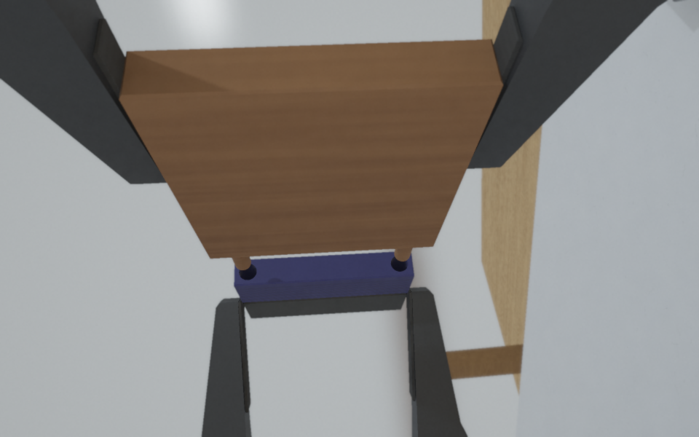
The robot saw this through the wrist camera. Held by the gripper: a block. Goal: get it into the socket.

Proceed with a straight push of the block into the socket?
Yes. It's lined up and straight, so slide it straight in.
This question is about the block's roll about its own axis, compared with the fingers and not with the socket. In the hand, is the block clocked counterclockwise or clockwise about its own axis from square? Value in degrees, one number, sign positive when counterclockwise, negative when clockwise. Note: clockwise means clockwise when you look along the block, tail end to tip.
0
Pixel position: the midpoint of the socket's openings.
[324, 267]
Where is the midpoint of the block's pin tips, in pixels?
[323, 259]
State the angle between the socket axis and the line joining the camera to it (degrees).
21
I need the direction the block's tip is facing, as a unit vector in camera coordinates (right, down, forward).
[-0.03, 0.44, 0.90]
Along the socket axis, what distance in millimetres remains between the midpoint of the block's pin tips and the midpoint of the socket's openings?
7.1 mm
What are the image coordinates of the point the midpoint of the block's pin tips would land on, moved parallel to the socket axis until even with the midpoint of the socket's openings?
[323, 268]
